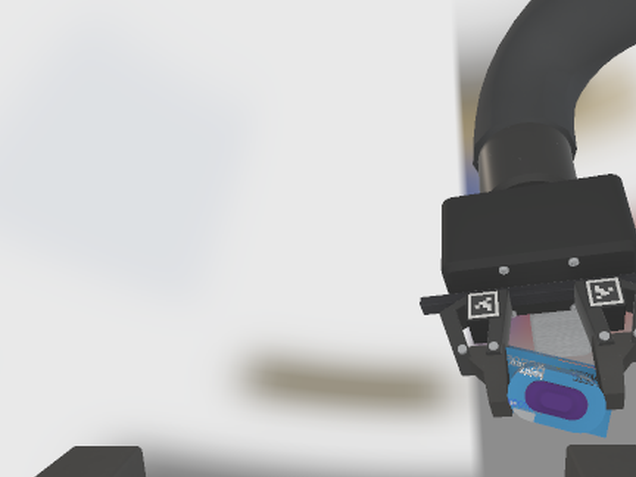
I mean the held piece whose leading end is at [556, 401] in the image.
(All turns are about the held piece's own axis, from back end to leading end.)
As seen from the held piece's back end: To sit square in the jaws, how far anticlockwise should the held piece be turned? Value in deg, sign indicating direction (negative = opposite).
-19
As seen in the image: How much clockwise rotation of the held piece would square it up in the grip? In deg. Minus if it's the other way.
-19
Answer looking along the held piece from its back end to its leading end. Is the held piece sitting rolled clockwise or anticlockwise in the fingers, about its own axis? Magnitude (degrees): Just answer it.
19 degrees anticlockwise
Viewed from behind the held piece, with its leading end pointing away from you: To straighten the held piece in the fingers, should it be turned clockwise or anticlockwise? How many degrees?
19 degrees clockwise
